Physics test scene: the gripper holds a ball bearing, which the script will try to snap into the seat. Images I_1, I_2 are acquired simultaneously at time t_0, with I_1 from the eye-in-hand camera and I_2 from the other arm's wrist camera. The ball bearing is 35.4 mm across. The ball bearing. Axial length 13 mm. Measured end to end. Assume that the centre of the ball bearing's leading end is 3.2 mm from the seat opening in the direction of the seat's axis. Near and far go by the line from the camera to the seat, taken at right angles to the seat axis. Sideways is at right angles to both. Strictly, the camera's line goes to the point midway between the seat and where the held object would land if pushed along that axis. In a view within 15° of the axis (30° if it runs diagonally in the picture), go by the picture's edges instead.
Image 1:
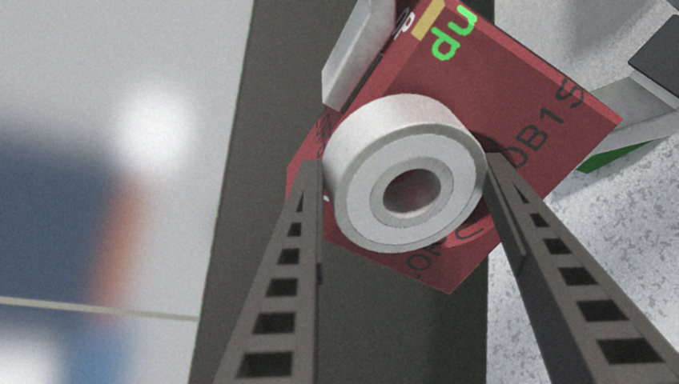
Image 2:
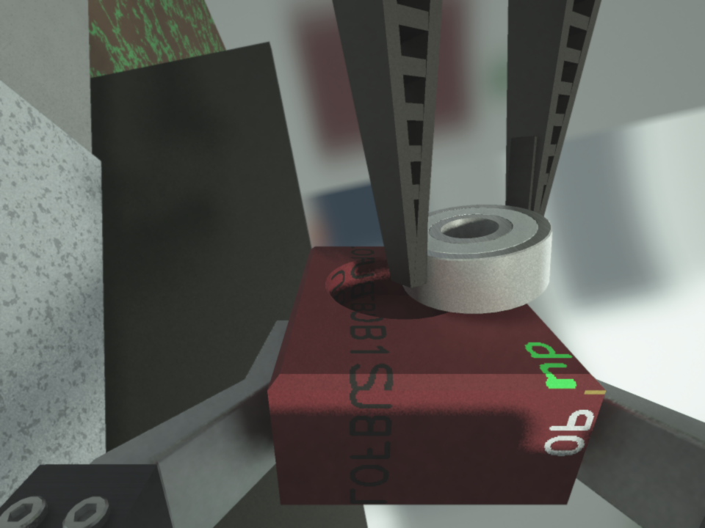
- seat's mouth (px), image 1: (446, 193)
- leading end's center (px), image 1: (393, 162)
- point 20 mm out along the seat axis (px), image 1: (468, 242)
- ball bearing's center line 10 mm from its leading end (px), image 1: (407, 186)
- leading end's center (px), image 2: (471, 274)
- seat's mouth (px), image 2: (395, 282)
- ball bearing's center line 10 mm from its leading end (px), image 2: (469, 239)
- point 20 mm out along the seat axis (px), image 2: (399, 209)
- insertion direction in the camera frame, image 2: [0.00, 0.92, 0.39]
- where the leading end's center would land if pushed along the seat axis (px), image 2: (469, 286)
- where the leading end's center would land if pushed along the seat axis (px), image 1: (391, 155)
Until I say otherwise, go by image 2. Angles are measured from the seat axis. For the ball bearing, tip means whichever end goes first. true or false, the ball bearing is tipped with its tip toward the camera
false
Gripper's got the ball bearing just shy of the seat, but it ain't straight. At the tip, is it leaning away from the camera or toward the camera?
Away
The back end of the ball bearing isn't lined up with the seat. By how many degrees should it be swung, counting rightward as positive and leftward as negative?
+9°
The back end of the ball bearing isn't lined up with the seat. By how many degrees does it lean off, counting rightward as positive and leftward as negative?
-9°
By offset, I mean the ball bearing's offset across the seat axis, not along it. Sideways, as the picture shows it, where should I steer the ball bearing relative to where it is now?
Further left
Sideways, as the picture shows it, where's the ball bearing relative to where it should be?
Too far right
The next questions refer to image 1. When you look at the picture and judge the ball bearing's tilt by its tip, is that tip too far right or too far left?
The tip is too far left.
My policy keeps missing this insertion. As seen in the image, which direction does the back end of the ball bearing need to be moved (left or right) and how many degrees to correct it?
Left, 8 degrees
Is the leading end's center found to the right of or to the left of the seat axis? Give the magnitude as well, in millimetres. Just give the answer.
left, 9.5 mm
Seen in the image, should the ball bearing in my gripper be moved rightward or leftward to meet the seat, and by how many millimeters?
Rightward, 9.5 mm
